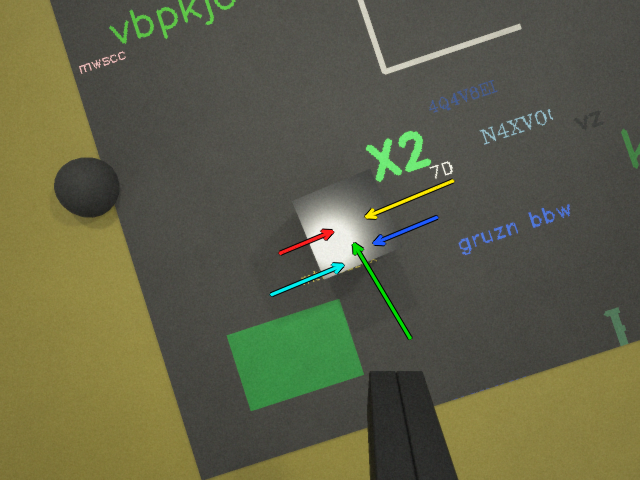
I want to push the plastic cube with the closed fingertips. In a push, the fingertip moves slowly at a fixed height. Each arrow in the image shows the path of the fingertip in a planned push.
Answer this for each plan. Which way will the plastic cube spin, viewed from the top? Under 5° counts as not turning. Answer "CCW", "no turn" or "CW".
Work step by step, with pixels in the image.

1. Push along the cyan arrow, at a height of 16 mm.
Center of mass: [345, 226]
Path: [271, 294] to [342, 265]
Looking along the push, its line passes 18 mm right of the center of mass.
Pushing on the right turns it counterclockwise.
Answer: CCW
